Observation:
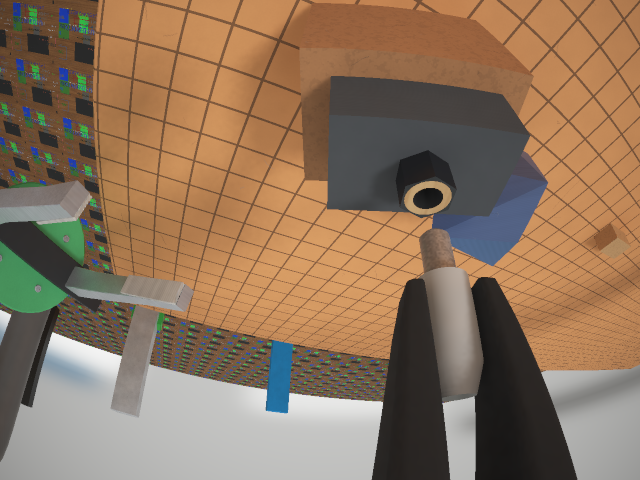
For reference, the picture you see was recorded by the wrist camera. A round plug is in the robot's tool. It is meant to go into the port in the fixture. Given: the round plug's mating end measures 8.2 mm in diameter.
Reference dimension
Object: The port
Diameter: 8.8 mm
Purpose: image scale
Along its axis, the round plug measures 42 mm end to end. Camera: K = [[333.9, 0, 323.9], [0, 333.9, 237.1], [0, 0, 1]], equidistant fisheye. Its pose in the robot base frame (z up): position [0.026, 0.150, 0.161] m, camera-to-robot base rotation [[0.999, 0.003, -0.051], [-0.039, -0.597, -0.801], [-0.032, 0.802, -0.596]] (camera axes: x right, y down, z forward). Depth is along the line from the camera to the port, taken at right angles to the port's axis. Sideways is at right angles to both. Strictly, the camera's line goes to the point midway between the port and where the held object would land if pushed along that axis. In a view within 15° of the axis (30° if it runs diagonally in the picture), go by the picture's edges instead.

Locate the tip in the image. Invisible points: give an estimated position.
(433, 234)
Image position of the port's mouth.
(428, 198)
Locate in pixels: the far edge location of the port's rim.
(430, 208)
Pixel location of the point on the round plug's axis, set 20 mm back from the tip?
(445, 303)
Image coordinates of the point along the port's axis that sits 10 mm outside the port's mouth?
(434, 226)
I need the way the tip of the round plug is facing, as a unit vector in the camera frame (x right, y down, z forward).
[0.03, -0.80, 0.60]
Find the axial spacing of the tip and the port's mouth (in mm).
11.4
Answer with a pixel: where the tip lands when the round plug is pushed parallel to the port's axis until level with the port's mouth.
(426, 202)
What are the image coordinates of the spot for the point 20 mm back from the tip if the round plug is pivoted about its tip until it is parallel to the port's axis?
(445, 303)
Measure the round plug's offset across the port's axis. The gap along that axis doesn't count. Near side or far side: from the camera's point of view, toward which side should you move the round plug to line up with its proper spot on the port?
Near side
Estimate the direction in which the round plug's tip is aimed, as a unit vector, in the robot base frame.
[0.00, 0.00, -1.00]
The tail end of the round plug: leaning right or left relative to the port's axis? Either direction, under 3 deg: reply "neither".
neither
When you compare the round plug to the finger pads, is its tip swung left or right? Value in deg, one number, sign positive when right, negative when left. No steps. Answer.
0
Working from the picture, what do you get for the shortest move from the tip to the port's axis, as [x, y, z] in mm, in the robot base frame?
[0.1, 1.8, 0.0]
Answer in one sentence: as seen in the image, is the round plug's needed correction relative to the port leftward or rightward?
Its needed correction is rightward.
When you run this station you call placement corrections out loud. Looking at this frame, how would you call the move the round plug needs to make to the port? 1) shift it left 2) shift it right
2
